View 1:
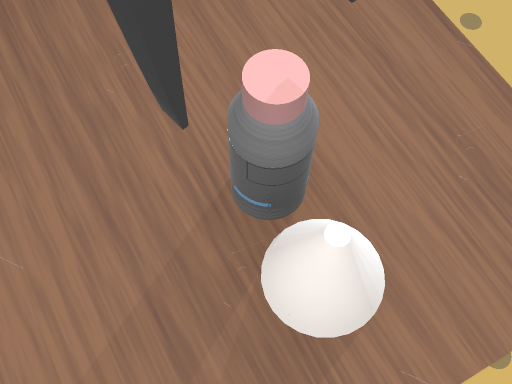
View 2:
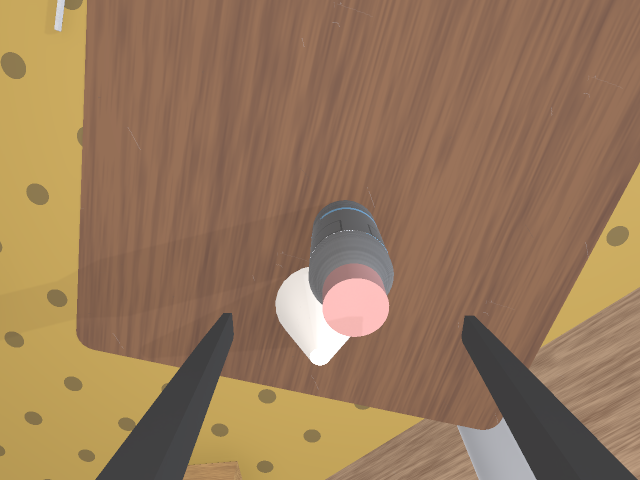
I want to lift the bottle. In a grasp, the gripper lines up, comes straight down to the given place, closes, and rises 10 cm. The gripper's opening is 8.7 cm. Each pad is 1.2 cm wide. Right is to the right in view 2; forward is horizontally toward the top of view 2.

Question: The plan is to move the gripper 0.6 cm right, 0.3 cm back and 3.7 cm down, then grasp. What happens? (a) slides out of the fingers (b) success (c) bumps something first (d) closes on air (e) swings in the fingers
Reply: b

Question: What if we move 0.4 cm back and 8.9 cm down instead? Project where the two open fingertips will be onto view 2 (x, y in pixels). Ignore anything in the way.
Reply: (266, 248) and (411, 249)

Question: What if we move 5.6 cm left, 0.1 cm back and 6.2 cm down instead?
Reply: (155, 260) and (317, 262)

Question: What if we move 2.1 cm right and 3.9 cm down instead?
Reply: (296, 278) and (480, 280)

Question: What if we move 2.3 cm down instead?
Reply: (244, 295) and (445, 297)
